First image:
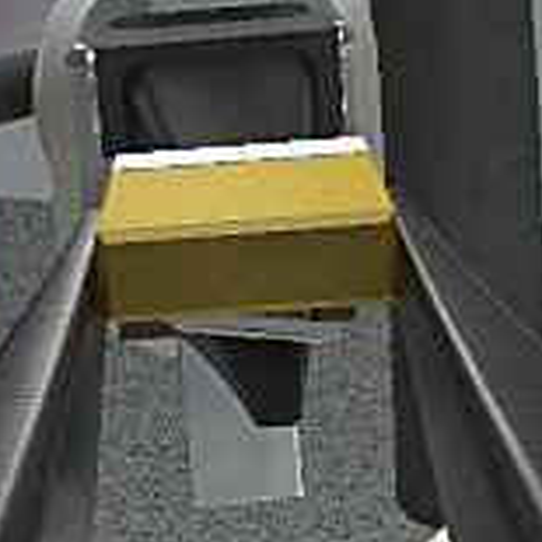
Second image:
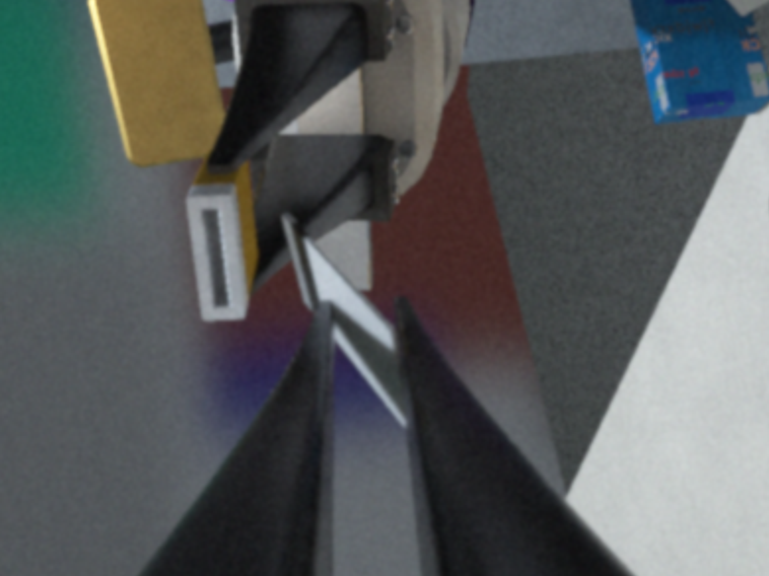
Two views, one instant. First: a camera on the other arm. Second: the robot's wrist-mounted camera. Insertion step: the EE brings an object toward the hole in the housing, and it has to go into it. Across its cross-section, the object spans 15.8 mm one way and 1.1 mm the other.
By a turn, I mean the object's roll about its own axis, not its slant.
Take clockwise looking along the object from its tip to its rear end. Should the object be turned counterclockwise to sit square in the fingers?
Yes

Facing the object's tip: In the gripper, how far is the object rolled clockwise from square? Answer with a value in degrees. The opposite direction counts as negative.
9.2

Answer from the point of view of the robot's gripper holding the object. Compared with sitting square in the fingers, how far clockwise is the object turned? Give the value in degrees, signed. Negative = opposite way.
-9.2

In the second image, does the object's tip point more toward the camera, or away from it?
Away
